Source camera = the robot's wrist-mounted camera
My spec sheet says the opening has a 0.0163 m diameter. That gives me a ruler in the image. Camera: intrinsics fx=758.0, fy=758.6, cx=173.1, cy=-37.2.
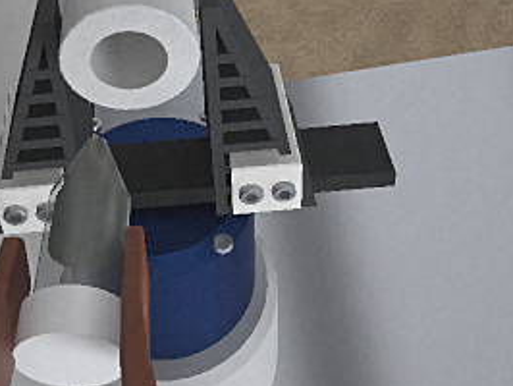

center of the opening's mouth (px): (129, 61)
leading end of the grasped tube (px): (97, 142)
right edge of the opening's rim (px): (168, 61)
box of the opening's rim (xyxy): [89, 31, 168, 89]
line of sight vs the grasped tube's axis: 51°
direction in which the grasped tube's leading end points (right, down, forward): [0.02, -0.61, 0.79]
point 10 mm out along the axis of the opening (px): (129, 95)
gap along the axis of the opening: 18 mm
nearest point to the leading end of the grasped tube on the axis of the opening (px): (129, 127)
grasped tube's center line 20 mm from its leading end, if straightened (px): (93, 232)
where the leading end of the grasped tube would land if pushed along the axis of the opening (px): (99, 75)
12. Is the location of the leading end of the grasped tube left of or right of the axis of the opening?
left
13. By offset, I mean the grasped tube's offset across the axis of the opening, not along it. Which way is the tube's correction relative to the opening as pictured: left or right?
Right
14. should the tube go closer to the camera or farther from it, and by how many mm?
closer to the camera, 4 mm
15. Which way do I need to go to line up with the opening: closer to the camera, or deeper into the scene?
Closer to the camera.
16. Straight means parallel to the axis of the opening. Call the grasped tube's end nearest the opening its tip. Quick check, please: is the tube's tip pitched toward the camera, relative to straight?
Yes
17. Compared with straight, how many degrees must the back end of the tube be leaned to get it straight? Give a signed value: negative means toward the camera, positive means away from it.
-3°
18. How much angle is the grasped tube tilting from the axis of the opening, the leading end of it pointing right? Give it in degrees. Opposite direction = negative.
4
